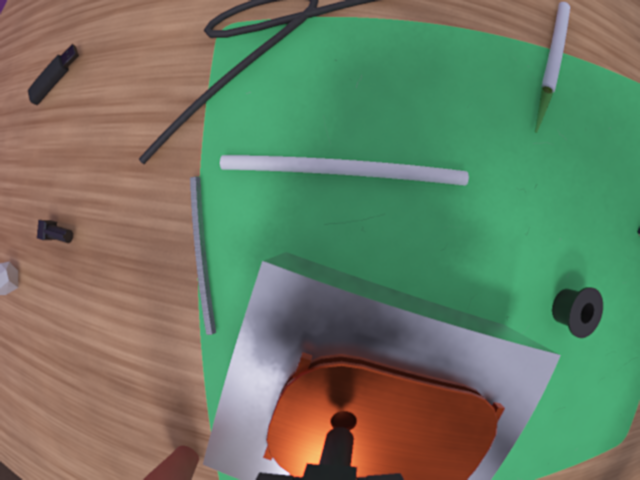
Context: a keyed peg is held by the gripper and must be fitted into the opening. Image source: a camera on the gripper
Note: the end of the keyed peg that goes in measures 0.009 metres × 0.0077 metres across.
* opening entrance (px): (343, 421)
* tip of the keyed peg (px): (339, 438)
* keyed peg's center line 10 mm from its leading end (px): (335, 460)
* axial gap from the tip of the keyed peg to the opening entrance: 9.0 mm
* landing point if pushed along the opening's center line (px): (339, 420)
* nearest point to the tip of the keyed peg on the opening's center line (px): (344, 439)
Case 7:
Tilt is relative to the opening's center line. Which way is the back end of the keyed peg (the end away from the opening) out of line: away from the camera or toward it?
Toward it
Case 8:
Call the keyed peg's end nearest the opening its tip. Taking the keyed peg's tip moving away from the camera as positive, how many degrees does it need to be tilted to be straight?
-1.9°
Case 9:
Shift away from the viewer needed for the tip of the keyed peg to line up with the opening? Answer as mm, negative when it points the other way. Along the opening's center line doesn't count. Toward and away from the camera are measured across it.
0.4
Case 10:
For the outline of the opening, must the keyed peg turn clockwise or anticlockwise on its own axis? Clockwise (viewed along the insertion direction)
clockwise
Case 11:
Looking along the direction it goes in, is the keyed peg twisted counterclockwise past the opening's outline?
Yes.
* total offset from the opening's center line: 1.3 mm
